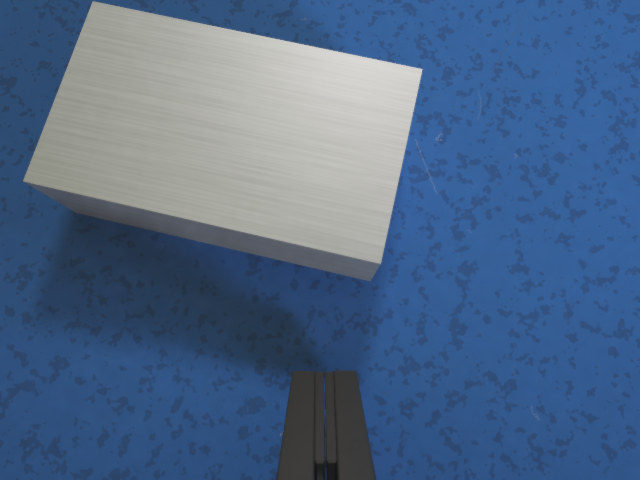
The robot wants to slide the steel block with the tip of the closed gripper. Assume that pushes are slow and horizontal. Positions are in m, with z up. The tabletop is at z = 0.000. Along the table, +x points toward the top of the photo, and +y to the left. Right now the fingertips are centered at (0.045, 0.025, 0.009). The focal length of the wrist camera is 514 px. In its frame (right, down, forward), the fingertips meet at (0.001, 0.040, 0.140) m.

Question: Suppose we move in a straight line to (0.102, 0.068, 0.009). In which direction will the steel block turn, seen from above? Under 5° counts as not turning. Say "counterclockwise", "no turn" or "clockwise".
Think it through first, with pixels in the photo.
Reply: The push goes from (324, 386) to (180, 188).
In the photo, it goes mostly up.
The center of mass is at (236, 146). Projected to the push's height, it's at (239, 153).
The push's line passes left of the center of mass.
Pushing up, left of the center of mass, turns it clockwise.
Answer: clockwise
